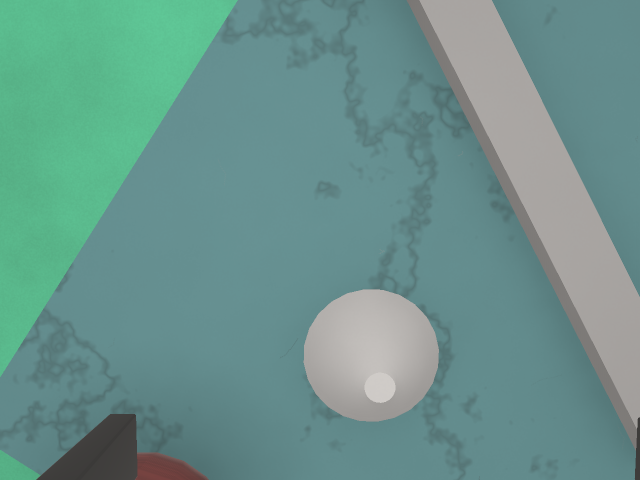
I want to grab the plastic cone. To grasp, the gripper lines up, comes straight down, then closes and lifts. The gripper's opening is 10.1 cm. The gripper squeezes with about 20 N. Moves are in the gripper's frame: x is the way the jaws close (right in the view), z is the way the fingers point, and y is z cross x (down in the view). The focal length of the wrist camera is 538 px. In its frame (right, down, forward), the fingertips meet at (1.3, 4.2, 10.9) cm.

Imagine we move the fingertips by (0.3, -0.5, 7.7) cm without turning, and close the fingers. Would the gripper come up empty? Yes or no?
Yes

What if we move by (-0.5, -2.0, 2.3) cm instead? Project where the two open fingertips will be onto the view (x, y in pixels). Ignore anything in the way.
(149, 323) and (567, 324)

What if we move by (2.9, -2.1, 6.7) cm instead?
(296, 287) and (610, 288)
